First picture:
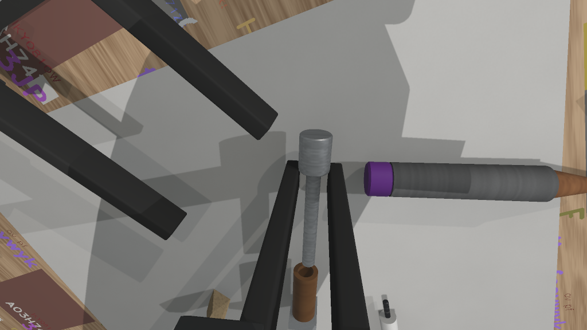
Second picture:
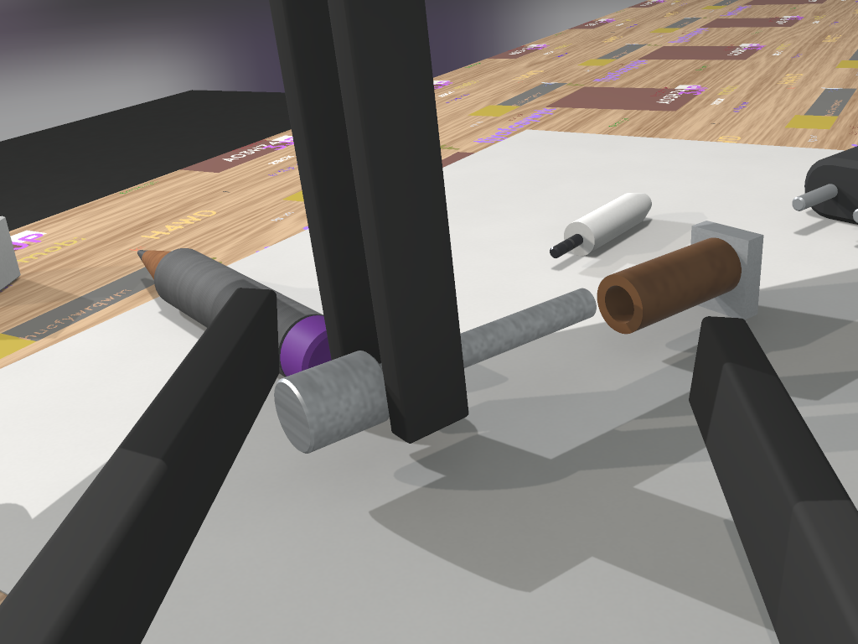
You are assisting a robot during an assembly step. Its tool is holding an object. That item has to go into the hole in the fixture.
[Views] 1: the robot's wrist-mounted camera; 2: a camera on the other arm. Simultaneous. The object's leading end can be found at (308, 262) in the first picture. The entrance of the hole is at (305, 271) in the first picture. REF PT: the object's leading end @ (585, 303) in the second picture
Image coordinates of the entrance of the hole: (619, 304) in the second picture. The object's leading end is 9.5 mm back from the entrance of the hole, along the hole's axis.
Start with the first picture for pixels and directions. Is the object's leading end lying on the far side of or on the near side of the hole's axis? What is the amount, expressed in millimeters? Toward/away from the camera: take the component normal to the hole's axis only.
Near side, 2.9 mm
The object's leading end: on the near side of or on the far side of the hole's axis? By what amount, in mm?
Near side, 2.9 mm
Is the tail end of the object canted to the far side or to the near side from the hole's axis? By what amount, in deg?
Far side, 0.1°
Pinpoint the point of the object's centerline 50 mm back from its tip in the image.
(313, 181)
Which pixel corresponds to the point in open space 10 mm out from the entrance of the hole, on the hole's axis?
(306, 257)
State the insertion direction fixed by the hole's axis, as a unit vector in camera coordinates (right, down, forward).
[-0.03, 0.90, 0.44]
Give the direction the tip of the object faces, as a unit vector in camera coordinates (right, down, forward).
[-0.03, 0.90, 0.44]
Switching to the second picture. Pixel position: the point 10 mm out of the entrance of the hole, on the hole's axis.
(587, 317)
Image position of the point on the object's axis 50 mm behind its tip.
(398, 375)
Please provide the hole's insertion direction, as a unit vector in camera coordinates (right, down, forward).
[0.81, -0.29, 0.51]
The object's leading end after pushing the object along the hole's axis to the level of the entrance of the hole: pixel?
(615, 291)
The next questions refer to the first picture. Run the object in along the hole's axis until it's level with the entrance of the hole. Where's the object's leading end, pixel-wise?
(307, 275)
